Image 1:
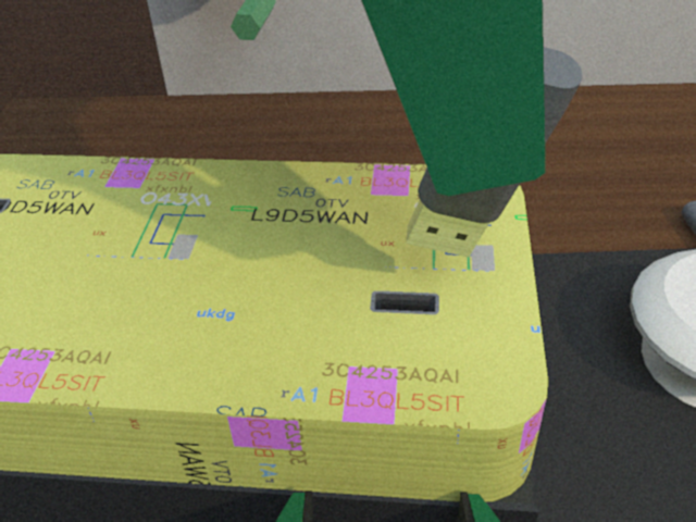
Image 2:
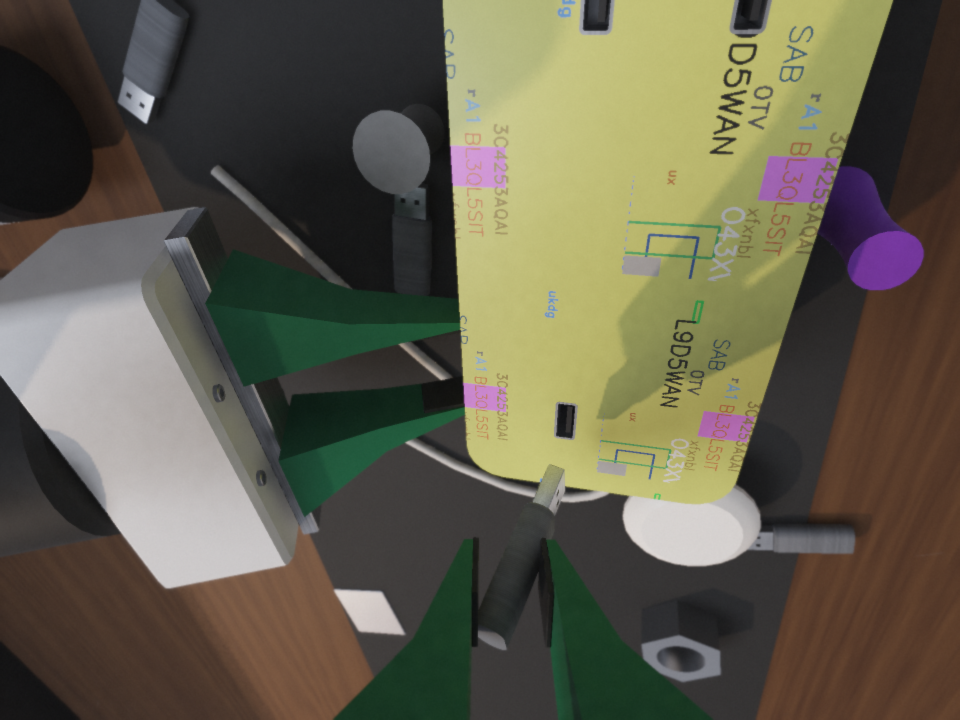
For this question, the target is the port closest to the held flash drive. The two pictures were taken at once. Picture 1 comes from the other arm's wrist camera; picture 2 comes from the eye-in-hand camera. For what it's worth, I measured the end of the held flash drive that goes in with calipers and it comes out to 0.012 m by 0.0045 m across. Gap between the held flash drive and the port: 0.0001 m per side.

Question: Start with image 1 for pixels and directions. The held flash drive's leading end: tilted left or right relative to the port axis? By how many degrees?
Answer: 15° left
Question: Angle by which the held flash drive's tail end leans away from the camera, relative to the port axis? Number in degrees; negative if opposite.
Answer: -14
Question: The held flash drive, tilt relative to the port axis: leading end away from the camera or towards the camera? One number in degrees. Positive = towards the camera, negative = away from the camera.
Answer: -14
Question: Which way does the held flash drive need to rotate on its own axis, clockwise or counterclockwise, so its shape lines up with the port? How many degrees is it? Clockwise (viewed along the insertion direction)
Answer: 0°
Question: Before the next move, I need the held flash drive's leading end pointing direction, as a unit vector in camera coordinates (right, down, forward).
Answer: [-0.20, 0.54, 0.82]
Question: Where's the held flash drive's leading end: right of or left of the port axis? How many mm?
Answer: 5.8 mm right
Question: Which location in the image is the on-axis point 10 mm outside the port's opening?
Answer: (405, 265)
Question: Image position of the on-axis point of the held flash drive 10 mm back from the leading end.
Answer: (455, 208)
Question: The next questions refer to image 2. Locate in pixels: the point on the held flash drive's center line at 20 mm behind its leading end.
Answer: (528, 544)
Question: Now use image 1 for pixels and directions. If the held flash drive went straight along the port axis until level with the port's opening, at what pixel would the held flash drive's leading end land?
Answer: (434, 304)
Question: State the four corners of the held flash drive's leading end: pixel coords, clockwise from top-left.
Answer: (407, 224), (469, 238), (468, 258), (405, 244)
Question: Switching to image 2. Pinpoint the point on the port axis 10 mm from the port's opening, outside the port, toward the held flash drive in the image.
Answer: (561, 445)
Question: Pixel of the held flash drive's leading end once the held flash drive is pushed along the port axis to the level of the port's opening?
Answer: (563, 436)
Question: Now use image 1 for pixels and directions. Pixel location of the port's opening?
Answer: (404, 302)
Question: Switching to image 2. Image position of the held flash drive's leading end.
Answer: (557, 477)
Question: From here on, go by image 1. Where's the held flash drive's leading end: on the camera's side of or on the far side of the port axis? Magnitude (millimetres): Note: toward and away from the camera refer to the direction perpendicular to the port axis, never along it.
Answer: 0.2 mm to the camera's side
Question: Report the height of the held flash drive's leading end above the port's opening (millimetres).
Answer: 16.3
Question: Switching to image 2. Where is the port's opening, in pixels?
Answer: (565, 421)
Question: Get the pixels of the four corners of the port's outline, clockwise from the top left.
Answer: (558, 403), (575, 405), (572, 438), (556, 436)
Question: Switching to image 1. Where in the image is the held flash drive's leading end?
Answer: (437, 241)
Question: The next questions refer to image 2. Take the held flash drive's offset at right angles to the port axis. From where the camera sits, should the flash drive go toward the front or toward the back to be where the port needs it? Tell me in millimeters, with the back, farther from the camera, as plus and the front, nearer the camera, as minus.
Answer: -5.8 mm
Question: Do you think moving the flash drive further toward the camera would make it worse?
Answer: No
